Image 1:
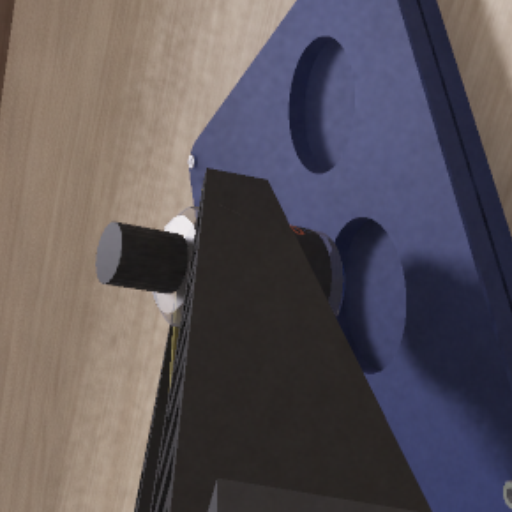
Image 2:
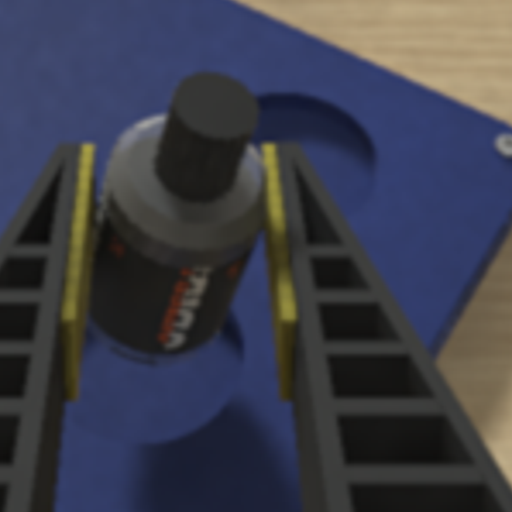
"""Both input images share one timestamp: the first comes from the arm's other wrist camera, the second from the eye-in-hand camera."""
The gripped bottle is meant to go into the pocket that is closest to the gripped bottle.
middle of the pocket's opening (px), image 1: [363, 294]
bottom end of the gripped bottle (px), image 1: [317, 288]
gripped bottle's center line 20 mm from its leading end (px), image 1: [223, 272]
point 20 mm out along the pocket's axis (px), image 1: [265, 296]
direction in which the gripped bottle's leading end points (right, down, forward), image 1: [0.86, 0.23, 0.45]
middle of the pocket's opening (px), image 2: [142, 348]
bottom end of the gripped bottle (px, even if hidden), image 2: [148, 305]
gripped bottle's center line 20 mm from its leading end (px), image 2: [178, 217]
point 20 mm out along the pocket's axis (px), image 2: [139, 263]
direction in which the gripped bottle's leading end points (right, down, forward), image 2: [-0.20, 0.72, 0.66]
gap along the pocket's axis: 10 mm
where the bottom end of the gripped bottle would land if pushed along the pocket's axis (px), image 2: [149, 344]
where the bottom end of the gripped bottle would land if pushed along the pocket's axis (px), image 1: [363, 287]

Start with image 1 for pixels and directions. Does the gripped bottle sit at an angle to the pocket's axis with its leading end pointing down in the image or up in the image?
down

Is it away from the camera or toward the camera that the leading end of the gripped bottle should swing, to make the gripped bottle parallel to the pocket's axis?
toward
